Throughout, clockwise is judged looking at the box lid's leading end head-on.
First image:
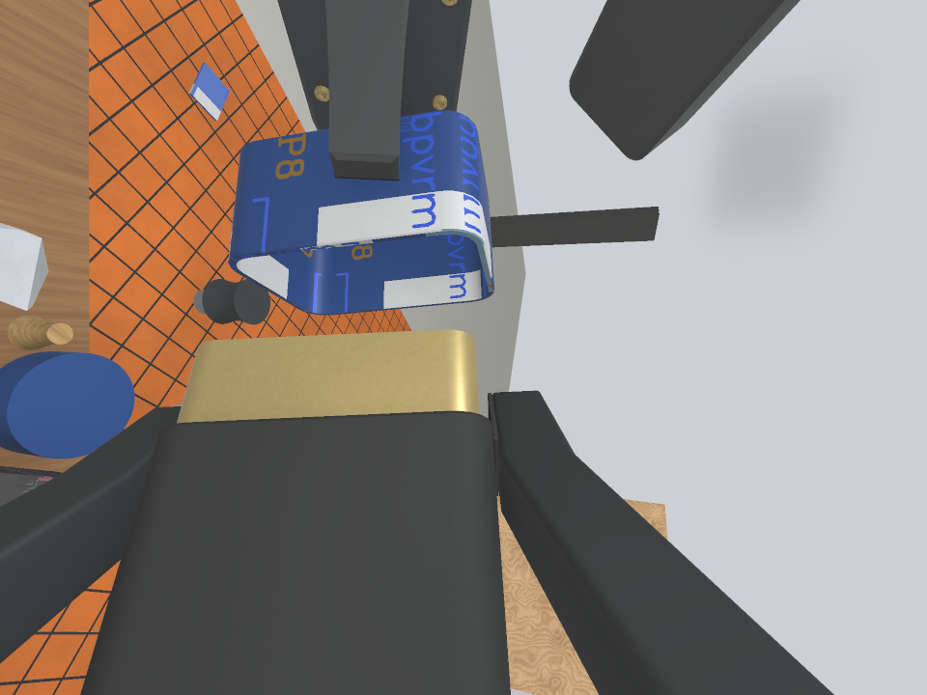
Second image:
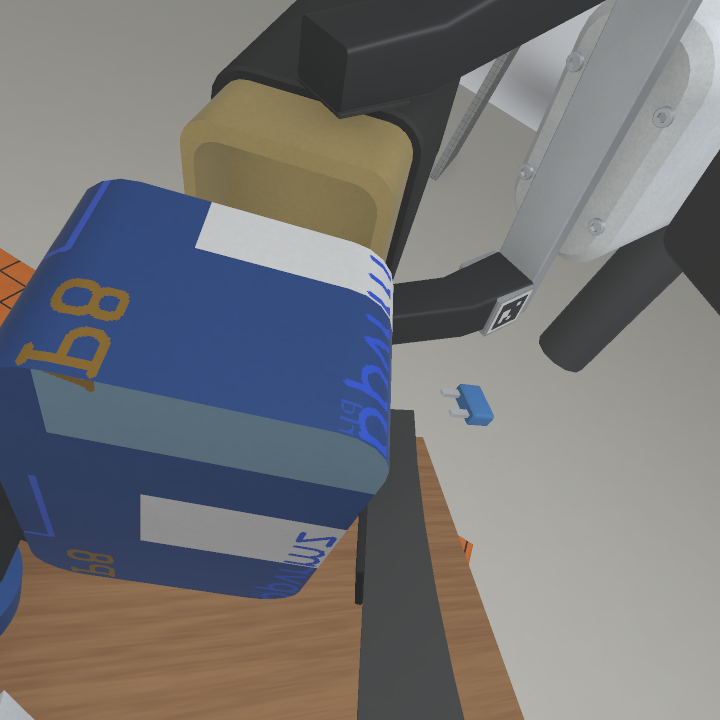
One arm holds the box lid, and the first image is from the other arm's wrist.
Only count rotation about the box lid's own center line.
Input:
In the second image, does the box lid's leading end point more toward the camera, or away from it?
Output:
Away
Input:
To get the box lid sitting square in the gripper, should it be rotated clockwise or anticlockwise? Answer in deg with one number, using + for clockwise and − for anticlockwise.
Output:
17
